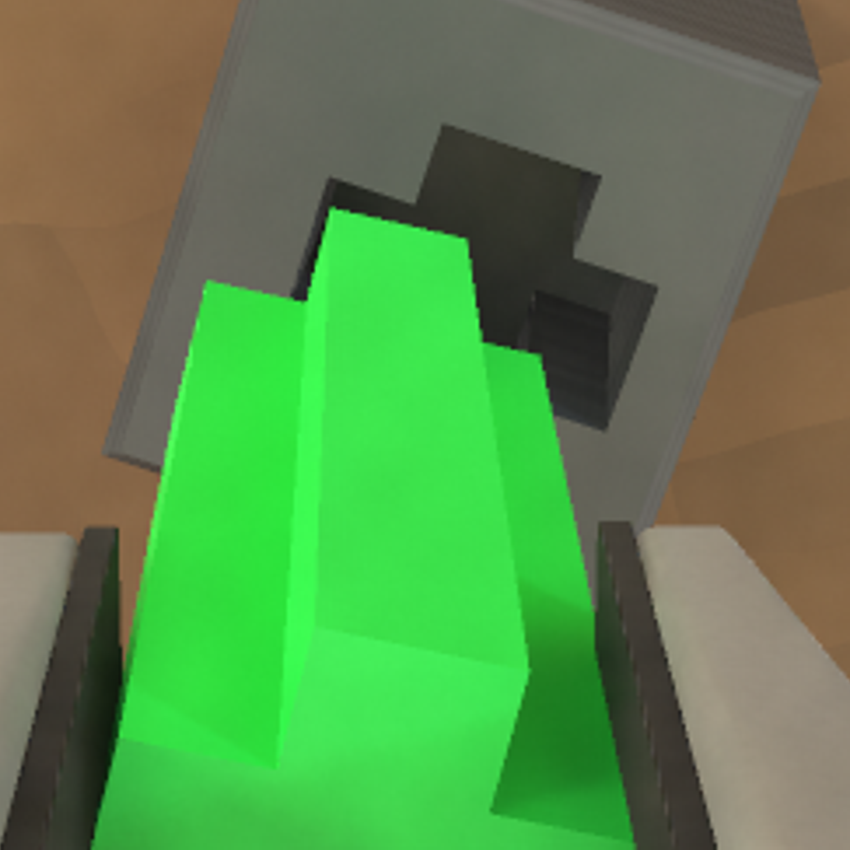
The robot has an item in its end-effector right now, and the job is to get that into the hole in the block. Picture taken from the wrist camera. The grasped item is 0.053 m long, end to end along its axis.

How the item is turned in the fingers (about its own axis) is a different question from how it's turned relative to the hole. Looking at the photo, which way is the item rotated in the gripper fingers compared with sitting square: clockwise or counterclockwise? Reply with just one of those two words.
clockwise
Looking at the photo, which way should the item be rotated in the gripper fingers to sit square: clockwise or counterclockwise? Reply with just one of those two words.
counterclockwise
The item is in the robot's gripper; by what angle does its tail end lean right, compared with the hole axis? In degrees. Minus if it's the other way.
7
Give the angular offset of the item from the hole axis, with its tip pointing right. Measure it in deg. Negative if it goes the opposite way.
-7
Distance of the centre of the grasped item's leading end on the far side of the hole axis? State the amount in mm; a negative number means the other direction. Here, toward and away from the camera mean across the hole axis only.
-0.4
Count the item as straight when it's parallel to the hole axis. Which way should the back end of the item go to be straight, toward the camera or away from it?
Away from the camera, by 2°.
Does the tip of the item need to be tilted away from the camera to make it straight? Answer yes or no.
no
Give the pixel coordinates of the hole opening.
(468, 305)
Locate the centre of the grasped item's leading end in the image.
(357, 381)
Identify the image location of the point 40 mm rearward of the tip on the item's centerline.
(357, 712)
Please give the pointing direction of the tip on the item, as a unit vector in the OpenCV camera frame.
[-0.04, -0.22, 0.97]
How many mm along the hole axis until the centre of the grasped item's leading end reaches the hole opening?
18.5 mm
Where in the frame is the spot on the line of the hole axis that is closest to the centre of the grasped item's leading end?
(446, 410)
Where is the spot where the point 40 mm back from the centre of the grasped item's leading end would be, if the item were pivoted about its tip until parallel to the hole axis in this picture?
(252, 719)
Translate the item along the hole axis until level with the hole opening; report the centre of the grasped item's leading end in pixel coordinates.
(389, 280)
